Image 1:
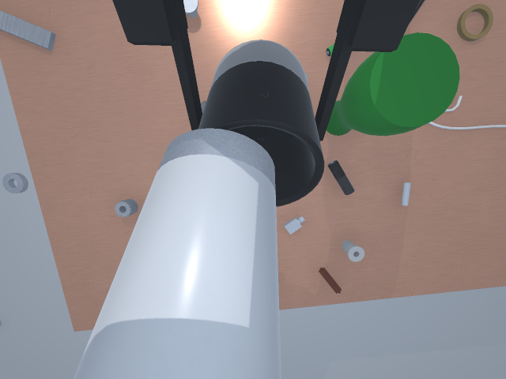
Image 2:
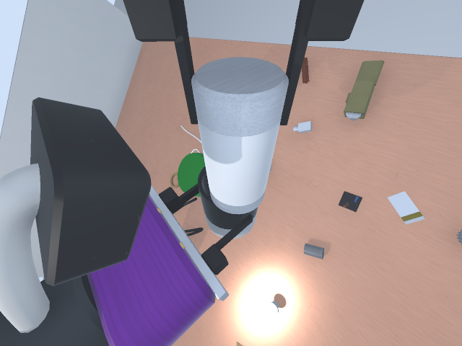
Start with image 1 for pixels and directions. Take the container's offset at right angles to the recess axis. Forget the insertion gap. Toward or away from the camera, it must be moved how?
Away from the camera

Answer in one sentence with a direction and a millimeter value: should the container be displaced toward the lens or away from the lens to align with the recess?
It should be displaced 2.5 mm away from the lens.

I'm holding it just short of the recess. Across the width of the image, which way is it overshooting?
To the left.
